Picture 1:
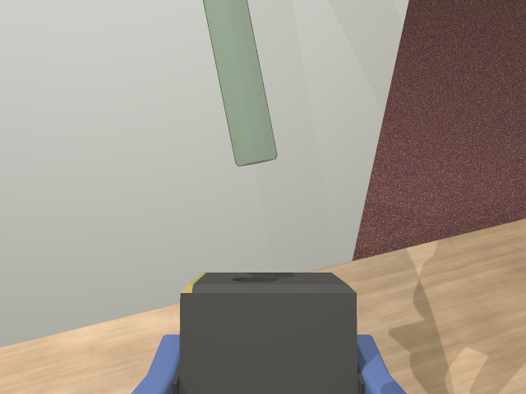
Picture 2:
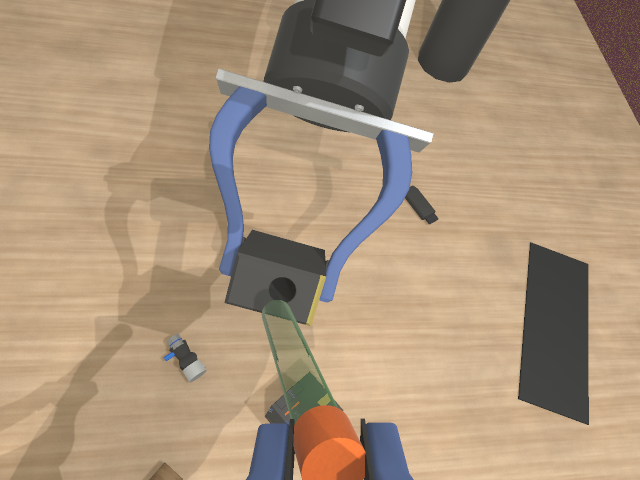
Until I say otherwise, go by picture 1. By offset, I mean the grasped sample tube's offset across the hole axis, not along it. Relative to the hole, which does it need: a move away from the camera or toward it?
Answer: away

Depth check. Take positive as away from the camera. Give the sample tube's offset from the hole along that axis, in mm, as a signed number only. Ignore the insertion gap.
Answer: -1.6

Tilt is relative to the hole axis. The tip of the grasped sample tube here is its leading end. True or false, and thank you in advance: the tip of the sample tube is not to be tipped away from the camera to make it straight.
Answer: True

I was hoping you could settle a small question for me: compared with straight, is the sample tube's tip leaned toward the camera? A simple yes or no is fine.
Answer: No

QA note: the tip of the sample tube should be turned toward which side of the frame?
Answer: Left

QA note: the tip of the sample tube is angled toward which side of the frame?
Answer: Right

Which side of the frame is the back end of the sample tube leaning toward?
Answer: Left
